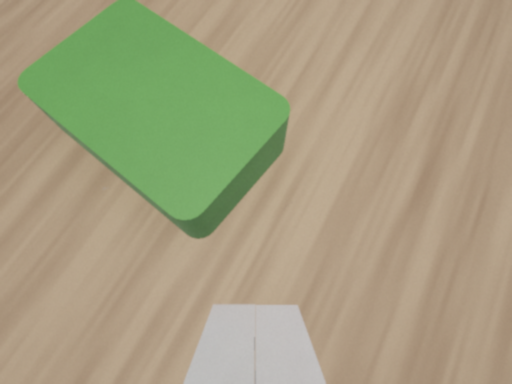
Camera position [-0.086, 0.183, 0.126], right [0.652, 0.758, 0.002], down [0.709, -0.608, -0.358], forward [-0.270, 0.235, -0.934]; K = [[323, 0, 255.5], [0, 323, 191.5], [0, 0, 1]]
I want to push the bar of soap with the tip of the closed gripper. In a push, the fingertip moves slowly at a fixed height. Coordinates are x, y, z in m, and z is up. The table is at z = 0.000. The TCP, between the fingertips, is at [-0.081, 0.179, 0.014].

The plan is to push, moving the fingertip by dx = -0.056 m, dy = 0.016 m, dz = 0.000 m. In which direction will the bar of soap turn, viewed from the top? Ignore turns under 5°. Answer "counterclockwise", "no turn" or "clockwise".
no turn
